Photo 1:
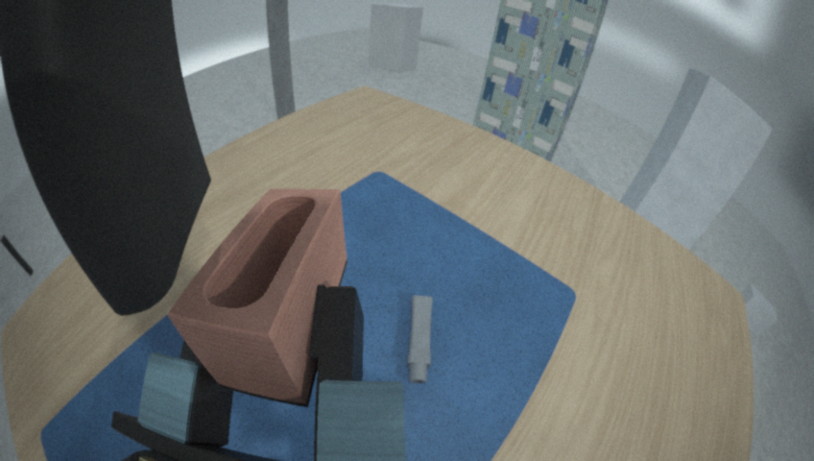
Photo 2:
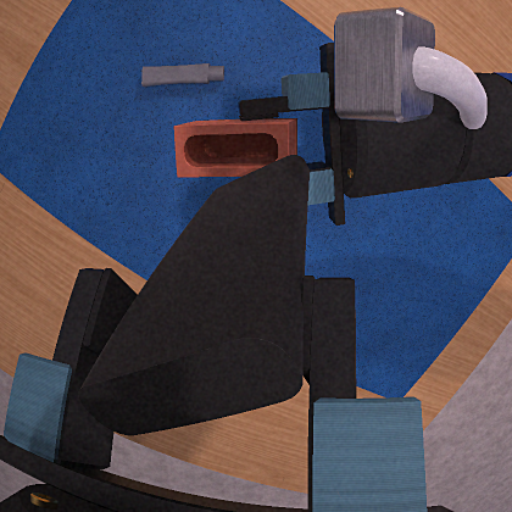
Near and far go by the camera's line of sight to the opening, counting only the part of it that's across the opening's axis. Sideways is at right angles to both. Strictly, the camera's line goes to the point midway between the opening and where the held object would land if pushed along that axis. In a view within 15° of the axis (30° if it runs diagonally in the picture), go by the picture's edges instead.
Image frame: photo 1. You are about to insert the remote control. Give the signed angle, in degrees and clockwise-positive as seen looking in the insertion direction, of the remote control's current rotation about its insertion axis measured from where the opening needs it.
-23°

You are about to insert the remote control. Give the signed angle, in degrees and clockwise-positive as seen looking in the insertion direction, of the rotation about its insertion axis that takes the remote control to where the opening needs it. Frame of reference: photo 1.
+23°

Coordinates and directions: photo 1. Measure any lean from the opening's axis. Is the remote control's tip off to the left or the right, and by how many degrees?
The right, 5°

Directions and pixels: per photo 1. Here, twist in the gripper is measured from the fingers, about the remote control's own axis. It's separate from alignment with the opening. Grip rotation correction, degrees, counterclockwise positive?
-21°

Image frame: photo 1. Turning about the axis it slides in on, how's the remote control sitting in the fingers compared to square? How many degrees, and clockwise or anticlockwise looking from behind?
21 degrees anticlockwise

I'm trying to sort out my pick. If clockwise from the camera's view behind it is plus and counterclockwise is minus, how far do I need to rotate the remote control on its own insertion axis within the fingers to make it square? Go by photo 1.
21°

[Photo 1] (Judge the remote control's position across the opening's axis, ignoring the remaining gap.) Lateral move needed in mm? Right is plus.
22.2 mm

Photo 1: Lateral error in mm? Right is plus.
-22.2 mm

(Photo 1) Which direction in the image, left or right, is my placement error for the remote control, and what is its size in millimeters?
Left, 22.2 mm

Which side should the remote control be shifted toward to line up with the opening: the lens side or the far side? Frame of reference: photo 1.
the far side

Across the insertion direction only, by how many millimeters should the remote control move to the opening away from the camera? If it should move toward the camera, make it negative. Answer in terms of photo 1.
+3.4 mm
